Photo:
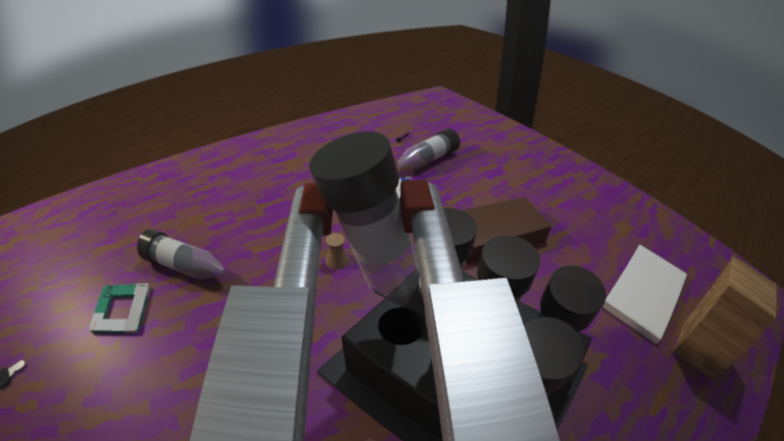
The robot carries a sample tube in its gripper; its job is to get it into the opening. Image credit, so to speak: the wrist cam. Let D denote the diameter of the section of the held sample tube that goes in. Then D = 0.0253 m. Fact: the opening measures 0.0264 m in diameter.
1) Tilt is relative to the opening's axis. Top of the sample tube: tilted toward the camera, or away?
Toward
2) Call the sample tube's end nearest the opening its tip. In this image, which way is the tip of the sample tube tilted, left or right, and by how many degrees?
Right, 14 degrees
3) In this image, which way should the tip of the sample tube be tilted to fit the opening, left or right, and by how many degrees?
Left, 14 degrees
